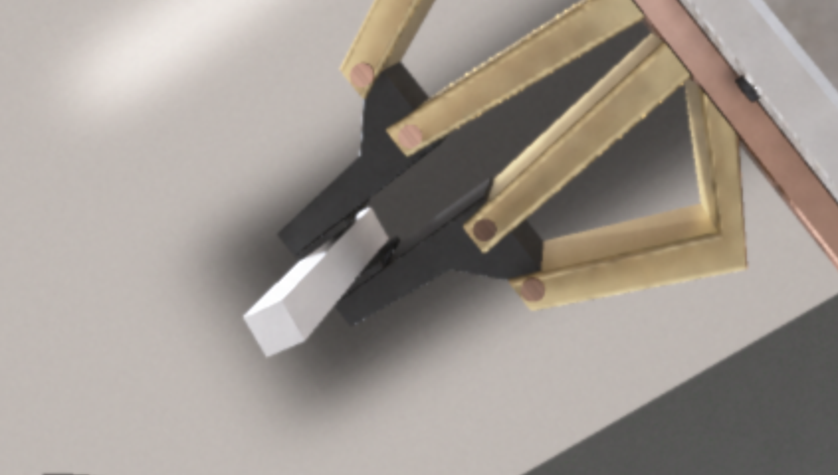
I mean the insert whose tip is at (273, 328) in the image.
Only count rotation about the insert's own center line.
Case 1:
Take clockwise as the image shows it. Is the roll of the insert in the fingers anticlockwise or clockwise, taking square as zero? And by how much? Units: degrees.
10° clockwise
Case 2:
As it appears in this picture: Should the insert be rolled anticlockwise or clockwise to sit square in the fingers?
anticlockwise
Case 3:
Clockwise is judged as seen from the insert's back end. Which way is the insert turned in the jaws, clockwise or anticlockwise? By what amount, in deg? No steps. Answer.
10° anticlockwise
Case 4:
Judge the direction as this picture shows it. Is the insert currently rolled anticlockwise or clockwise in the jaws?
clockwise
